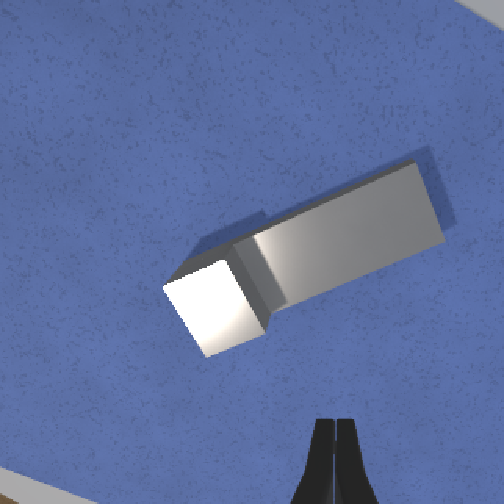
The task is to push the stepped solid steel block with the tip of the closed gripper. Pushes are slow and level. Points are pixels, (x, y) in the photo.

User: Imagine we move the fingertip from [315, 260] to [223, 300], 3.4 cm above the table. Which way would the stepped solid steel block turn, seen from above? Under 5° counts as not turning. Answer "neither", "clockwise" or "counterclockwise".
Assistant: neither
